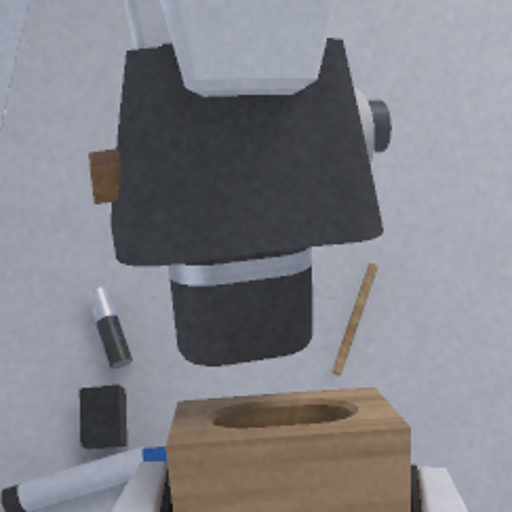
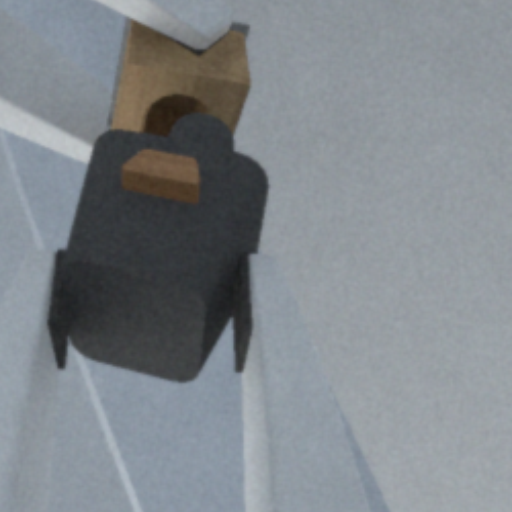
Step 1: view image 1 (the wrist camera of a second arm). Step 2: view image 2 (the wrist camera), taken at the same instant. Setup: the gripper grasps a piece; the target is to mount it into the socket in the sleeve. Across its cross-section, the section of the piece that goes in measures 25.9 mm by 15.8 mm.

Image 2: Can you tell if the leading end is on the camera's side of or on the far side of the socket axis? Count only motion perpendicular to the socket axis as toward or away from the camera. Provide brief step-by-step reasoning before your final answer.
Image 2: leading end at (202, 153), socket at (173, 135)
Image 1: leading end at (245, 344), socket at (282, 412)
Let g be the gap along the axis, d the offset away from image 2's camera, and s the offset to the right in image 2
s ≈ 7.4 mm
In image 2 it looks 4.4 mm out along the axis: 0.64 g + 0.76 d - 0.02 s = 4.4
In image 1 it looks 13.3 mm out along the axis: 0.97 g + 0.07 d + 0.25 s = 13.3
Solving: g = 12.1 mm, d = -4.2 mm
So: camera's side
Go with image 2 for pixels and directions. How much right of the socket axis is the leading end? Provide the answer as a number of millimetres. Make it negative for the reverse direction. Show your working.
Leading end at (202, 153), socket at (173, 135)
Gap along the axis ≈ 12.2 mm
Pushed straight in, it lands at (201, 122)
Its miss has a component of 28.0 px right
Scale that way ≈ 3.8 px/mm
Offset = 28.0 / 3.8 = 7.4 mm
So: 7.4
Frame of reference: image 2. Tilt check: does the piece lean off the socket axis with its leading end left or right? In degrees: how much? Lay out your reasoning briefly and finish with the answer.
Leading end at (202, 153)
50 mm back along its center line: (141, 302)
If it were straight, that would be at (207, 319)
The difference has a component of 65.8 px left
At about 4.97 px/mm, that's 65.8 / 4.97 = 13.2 mm
Its tail end leans asin(13.2 / 50) = 15° that way, so its leading end points right
So: right, 15 degrees
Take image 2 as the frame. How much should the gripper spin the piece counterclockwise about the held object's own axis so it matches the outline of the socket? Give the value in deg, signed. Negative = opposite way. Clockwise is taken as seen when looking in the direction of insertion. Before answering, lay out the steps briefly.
Across its leading end, its midline runs from (173, 147) to (232, 159)
Matched to the socket, that would run from (174, 143) to (231, 163)
So it's rolled about 10° counterclockwise
So: -10
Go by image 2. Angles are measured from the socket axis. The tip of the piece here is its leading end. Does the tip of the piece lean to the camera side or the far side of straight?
It leans to the far side, by 4°.
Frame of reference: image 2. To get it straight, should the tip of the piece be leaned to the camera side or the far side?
Lean it 4° to the camera side.
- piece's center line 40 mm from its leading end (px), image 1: (233, 134)
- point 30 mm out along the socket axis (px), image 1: (273, 250)
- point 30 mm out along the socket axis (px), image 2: (173, 217)
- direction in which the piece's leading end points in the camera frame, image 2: [0.29, -0.75, 0.60]
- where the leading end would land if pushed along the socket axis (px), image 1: (250, 406)
